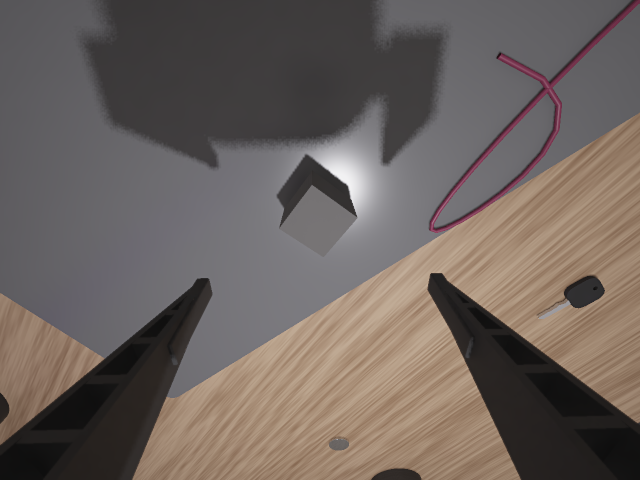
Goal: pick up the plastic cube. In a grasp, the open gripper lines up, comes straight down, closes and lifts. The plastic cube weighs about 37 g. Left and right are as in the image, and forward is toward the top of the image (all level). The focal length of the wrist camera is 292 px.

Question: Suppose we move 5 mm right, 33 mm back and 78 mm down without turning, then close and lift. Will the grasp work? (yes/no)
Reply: no

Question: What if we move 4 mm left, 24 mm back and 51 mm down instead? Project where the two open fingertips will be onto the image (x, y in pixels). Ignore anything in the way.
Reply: [238, 268] and [386, 265]

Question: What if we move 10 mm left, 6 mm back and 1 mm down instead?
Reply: [190, 295] and [401, 291]

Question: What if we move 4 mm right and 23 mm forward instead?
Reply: [211, 237] and [448, 232]

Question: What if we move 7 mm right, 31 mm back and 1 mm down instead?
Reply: [237, 337] and [430, 333]

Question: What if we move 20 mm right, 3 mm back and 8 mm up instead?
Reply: [256, 302] and [483, 297]

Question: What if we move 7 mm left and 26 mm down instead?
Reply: [213, 255] and [395, 251]

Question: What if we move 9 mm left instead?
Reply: [190, 286] and [407, 281]

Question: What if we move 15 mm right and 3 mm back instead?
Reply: [249, 290] and [463, 285]
